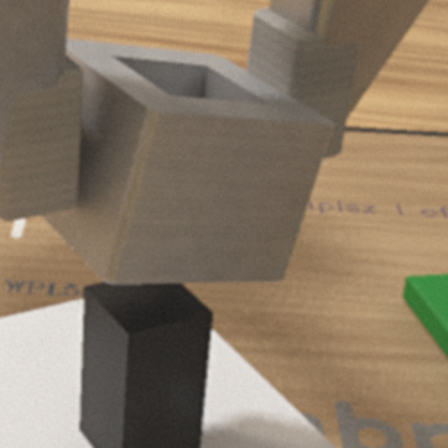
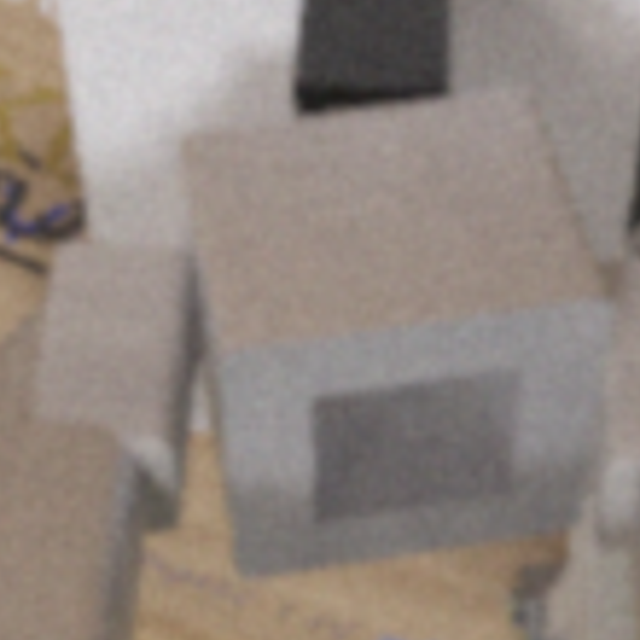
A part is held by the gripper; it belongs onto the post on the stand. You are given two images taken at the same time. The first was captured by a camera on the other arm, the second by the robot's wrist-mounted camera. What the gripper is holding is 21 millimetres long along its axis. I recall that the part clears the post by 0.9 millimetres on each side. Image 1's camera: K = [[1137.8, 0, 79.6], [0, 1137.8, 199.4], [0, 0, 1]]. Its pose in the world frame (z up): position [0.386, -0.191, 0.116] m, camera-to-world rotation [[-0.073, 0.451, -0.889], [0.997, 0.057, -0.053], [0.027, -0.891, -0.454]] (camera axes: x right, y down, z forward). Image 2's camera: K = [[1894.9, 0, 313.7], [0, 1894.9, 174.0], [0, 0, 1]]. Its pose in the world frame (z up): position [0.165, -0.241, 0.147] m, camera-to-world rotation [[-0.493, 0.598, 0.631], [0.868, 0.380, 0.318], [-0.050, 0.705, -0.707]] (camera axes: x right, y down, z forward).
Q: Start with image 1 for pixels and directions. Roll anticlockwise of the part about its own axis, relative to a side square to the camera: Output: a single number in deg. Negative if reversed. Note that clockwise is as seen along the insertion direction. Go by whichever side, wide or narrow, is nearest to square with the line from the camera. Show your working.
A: Across its leading end, its midline runs from [56, 234] to [229, 236]
Square to the camera, that would run from [48, 207] to [247, 262]
So it's rolled about 36° anticlockwise
So: 36

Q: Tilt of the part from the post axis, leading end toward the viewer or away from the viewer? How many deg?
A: toward, 7 deg

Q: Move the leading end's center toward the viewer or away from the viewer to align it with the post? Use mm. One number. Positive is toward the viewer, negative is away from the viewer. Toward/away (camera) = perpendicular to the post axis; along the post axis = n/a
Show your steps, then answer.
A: Image 1: leading end at [147, 235], post at [147, 299]
Image 2: leading end at [357, 232], post at [371, 143]
Let g be the gap along the axis, d the offset away from image 1's camera, and s the offset to the right in image 1
s ≈ -0.6 mm
In image 1 it looks 8.1 mm out along the axis: 0.85 g + 0.53 d = 8.1
In image 2 it looks 6.9 mm out along the axis: 0.69 g - 0.62 d + 0.36 s = 6.9
Solving: g = 9.9 mm, d = -0.5 mm
So: -0.5

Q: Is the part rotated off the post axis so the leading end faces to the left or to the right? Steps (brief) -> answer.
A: Leading end at [147, 235]
20 mm back along its center line: [187, 87]
If it were straight, that would be at [156, 88]
The difference has a component of 31.5 px to the right
At about 8.31 px/mm, that's 31.5 / 8.31 = 3.8 mm
Its tail end leans asin(3.8 / 20) = 11° that way, so its leading end points to the left
So: left

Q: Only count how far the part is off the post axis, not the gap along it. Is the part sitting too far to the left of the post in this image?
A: Yes

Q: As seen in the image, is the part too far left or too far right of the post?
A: Too far left
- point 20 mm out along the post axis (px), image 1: [156, 161]
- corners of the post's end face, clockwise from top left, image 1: [83, 286], [165, 267], [213, 312], [128, 334]
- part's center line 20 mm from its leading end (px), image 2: [412, 436]
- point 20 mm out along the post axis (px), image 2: [363, 332]
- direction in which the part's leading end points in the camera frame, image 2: [-0.17, -0.69, 0.70]
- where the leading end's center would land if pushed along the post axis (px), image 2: [361, 144]
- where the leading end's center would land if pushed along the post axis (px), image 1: [143, 300]

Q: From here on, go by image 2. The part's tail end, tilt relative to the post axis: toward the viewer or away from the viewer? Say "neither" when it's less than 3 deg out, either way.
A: neither
